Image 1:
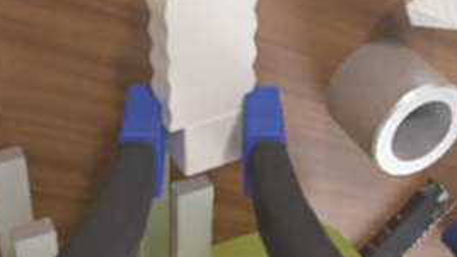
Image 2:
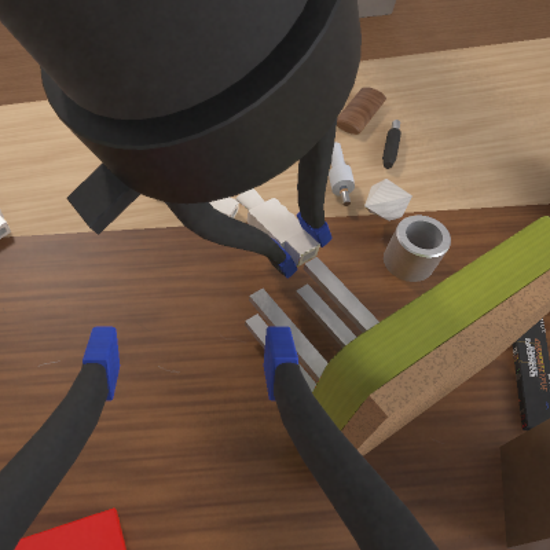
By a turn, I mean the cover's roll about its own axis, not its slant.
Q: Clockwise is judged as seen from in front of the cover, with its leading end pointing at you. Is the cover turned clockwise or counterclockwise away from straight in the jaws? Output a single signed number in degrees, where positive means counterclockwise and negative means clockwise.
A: -29
